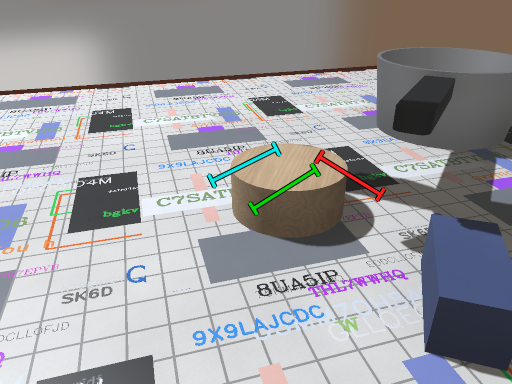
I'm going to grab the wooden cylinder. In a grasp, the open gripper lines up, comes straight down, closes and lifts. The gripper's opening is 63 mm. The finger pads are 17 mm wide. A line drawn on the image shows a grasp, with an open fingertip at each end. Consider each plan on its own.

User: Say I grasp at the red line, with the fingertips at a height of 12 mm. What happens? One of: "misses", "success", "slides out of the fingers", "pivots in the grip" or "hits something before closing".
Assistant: misses

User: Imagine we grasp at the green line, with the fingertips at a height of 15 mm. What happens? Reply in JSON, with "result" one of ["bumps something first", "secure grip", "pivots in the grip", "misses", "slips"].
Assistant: {"result": "bumps something first"}
